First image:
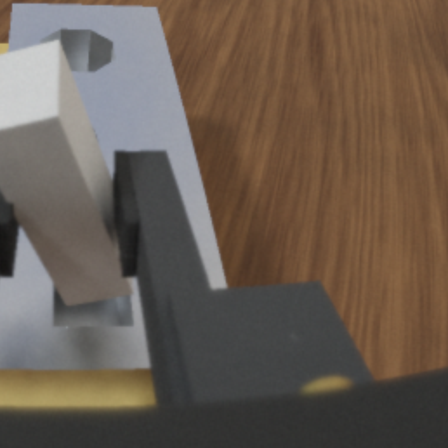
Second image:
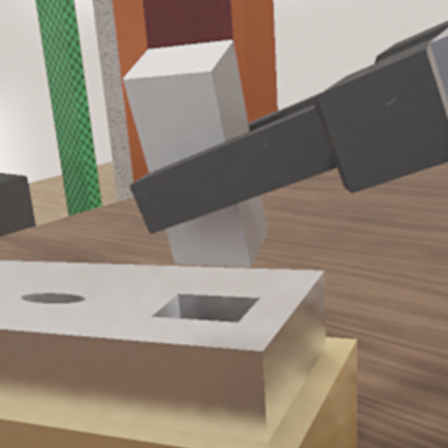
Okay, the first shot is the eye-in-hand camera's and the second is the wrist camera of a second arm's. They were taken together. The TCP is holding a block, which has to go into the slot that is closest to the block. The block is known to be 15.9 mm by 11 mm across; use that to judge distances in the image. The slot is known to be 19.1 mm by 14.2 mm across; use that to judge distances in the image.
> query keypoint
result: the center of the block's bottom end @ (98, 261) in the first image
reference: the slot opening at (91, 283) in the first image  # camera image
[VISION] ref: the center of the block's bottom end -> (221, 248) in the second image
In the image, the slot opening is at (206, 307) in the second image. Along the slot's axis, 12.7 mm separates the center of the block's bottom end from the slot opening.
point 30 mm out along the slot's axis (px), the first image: (104, 170)
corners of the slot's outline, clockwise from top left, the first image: (52, 243), (125, 243), (134, 326), (53, 326)
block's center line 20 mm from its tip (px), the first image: (62, 183)
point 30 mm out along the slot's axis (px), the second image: (193, 162)
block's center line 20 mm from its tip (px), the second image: (200, 160)
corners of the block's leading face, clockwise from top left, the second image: (194, 232), (267, 233), (250, 267), (175, 264)
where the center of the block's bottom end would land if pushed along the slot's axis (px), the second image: (225, 308)
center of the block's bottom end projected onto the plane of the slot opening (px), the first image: (92, 302)
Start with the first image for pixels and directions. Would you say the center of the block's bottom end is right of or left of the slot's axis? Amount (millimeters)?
1 mm right
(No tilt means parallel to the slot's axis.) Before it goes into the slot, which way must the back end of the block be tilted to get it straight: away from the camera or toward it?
The back end must be tilted 3° away from the camera.
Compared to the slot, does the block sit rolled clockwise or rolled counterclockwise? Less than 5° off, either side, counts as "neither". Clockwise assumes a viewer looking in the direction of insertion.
neither
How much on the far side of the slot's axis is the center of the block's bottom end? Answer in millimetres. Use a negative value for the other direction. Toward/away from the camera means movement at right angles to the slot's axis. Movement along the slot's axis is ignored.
-4
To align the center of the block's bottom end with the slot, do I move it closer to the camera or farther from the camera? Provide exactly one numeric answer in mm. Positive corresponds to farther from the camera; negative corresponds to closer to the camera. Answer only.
4
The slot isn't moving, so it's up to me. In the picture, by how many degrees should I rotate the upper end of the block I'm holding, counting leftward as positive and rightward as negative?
-19°
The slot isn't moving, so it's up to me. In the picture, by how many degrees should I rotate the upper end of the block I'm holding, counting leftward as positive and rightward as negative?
-19°
